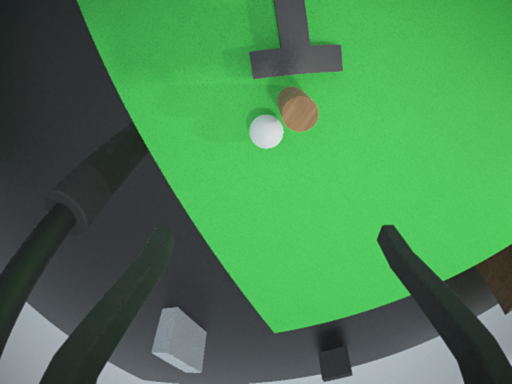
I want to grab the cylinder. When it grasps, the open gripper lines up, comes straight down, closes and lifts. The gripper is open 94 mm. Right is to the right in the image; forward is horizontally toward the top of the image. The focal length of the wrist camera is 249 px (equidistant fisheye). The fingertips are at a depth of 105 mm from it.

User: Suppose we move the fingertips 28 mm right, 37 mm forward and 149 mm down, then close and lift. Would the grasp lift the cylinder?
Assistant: No.
